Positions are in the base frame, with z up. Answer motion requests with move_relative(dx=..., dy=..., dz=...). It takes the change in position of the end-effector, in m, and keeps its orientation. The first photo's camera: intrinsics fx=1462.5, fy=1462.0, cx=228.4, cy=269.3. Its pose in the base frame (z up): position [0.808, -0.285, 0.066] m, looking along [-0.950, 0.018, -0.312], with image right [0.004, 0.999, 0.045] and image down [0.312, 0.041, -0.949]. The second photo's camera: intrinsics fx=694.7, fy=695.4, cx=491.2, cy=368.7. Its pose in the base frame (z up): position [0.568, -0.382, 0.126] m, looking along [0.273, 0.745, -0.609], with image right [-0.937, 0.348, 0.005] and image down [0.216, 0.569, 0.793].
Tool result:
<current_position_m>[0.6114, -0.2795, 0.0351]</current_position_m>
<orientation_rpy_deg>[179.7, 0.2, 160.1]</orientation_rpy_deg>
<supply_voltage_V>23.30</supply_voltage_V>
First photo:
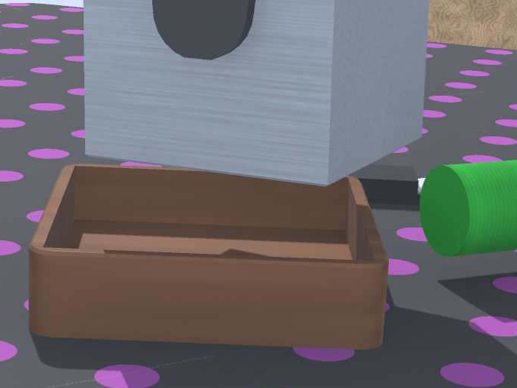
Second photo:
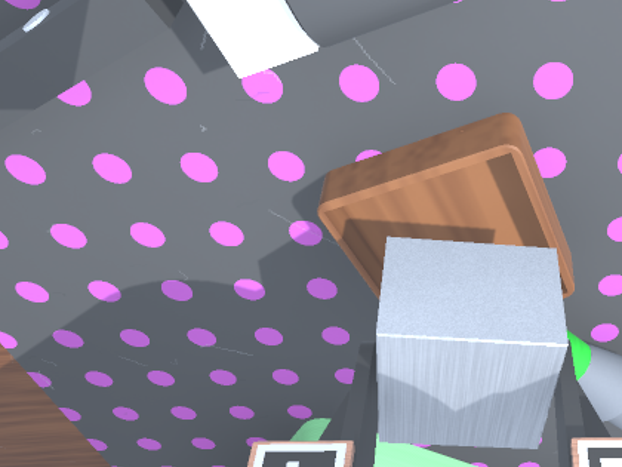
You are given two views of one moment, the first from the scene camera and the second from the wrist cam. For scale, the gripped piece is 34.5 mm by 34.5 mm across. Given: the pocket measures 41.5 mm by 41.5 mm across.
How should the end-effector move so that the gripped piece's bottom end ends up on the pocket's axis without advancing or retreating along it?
move_relative(dx=0.0005, dy=-0.0064, dz=0.0000)
